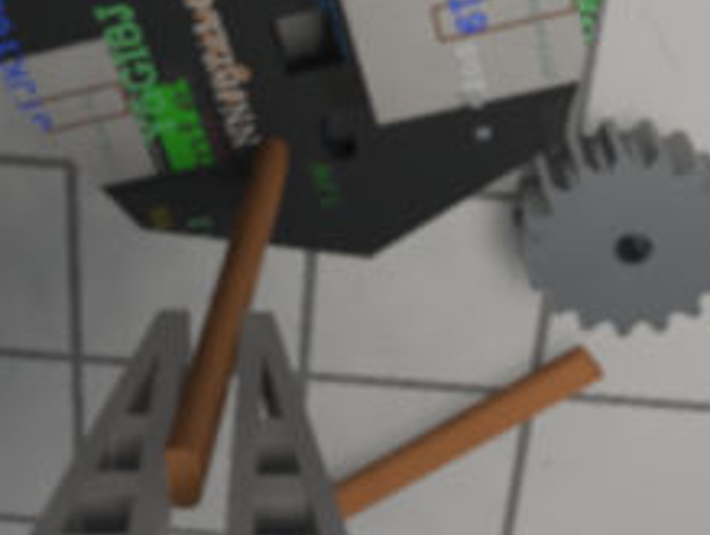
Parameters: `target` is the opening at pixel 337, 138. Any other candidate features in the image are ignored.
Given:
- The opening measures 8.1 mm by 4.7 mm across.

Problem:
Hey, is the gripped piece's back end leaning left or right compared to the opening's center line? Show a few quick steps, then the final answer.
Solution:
Tip at [272, 160]
50 mm back along its center line: [205, 395]
If it were straight, that would be at [240, 409]
The difference has a component of 36.2 px left
At about 9.22 px/mm, that's 36.2 / 9.22 = 3.9 mm
Its back end leans asin(3.9 / 50) = 4° that way, so its tip points right
Answer: left
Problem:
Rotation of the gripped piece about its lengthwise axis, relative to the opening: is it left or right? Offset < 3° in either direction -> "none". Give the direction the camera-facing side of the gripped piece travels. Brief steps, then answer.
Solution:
Across its tip, its midline runs from [258, 159] to [286, 161]
Matched to the opening, that would run from [258, 162] to [285, 157]
So it's rolled about 17° right
Answer: right
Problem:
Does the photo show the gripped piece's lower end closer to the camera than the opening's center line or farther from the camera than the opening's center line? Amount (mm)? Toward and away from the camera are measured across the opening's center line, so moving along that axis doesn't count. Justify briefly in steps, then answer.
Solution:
Tip at [272, 160], opening at [337, 138]
Gap along the axis ≈ 1.6 mm
Pushed straight in, it lands at [272, 154]
Its miss has a component of 21.3 px farther from the camera
Scale that way ≈ 5.73 px/mm
Offset = 21.3 / 5.73 = 3.7 mm
Answer: 3.7 mm farther
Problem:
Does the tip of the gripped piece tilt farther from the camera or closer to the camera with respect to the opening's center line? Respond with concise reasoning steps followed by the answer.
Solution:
Tip at [272, 160]
50 mm back along its center line: [205, 395]
If it were straight, that would be at [240, 409]
The difference has a component of 10.1 px closer to the camera
At about 7.13 px/mm, that's 10.1 / 7.13 = 1.4 mm
Its back end leans asin(1.4 / 50) = 2° that way, so its tip points farther from the camera
Answer: farther
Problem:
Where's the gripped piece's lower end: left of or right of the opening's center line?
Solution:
left
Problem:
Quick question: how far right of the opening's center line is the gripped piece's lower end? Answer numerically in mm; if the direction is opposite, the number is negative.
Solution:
-9.5
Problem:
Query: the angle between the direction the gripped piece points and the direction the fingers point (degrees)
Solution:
8
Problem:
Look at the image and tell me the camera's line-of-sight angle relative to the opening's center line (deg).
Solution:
31
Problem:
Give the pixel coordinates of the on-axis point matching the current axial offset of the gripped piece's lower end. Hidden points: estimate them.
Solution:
[337, 144]
